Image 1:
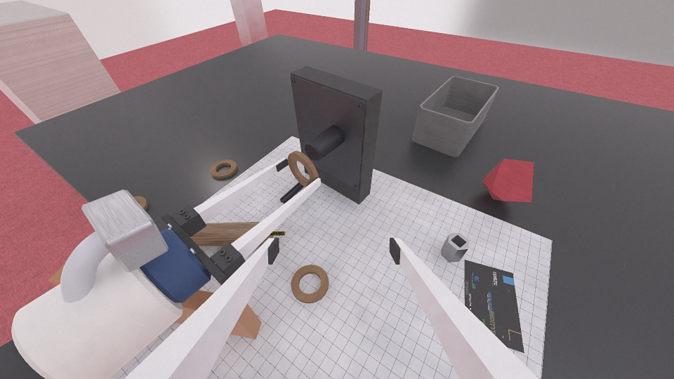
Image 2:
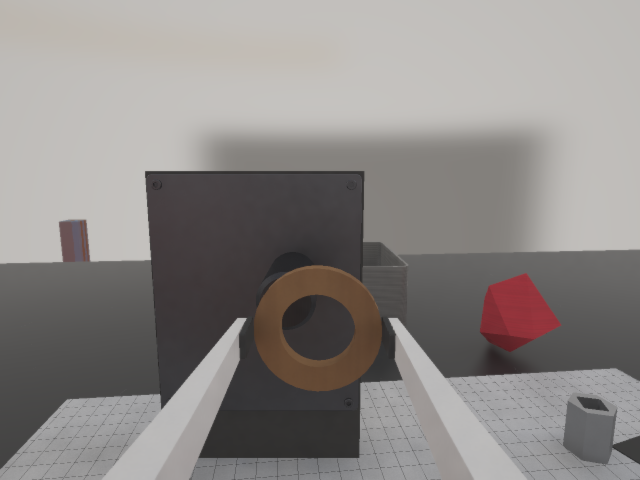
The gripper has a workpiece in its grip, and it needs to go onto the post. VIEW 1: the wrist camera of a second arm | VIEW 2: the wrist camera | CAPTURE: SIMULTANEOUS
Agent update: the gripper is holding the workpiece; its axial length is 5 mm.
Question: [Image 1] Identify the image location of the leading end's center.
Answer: (304, 169)
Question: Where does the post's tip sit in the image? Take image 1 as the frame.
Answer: (311, 152)
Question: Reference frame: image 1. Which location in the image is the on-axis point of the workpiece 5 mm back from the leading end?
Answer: (301, 171)
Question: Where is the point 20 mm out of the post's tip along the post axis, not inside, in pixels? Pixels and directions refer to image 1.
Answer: (298, 161)
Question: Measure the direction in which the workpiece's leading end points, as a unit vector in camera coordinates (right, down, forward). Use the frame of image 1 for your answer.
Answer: [0.68, -0.54, 0.50]
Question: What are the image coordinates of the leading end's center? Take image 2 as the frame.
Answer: (318, 325)
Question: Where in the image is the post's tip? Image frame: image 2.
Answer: (285, 302)
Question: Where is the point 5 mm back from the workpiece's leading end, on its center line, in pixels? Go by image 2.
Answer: (317, 331)
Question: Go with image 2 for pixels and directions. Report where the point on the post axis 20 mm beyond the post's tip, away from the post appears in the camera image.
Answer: (280, 319)
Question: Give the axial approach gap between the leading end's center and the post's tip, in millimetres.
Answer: 24.6 mm
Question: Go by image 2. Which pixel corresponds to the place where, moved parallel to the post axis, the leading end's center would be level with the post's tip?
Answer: (318, 303)
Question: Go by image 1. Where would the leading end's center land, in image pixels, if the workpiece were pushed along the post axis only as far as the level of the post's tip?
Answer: (320, 157)
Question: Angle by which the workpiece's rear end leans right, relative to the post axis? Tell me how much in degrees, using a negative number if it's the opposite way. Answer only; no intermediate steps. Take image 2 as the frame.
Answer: -3
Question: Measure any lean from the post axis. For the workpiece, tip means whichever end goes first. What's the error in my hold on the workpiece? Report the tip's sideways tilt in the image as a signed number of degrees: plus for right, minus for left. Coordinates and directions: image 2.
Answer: 3°
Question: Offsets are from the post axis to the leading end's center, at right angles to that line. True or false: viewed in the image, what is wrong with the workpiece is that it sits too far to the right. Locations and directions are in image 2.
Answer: True
